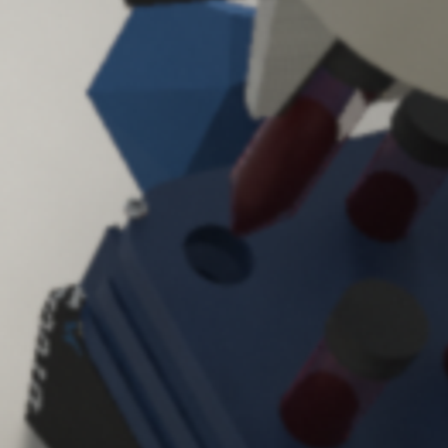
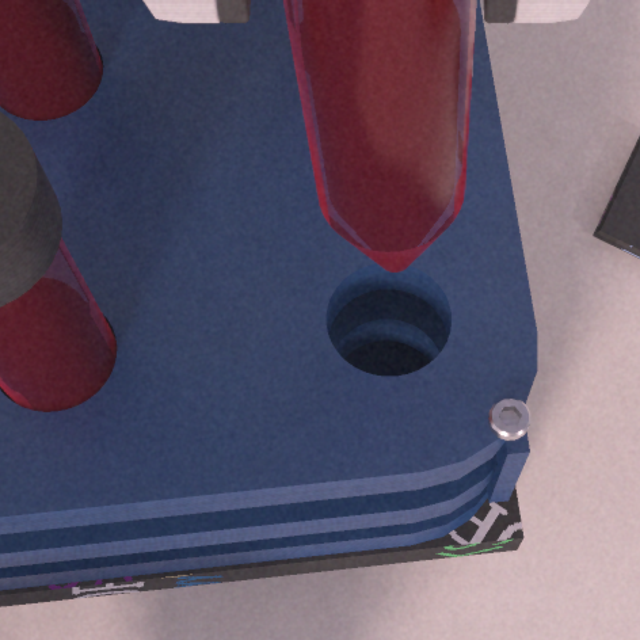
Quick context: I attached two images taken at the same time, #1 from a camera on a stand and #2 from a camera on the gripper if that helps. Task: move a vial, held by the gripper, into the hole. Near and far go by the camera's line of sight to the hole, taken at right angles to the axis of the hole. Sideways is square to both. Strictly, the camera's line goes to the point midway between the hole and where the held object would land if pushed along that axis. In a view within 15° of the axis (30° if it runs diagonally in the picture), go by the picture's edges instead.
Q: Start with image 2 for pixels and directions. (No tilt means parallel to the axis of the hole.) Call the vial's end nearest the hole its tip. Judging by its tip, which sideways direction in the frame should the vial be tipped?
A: Left
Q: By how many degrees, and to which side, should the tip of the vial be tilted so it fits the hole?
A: 3° to the left
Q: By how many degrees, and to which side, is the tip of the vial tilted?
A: 3° to the right
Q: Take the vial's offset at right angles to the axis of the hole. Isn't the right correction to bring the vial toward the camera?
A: Yes
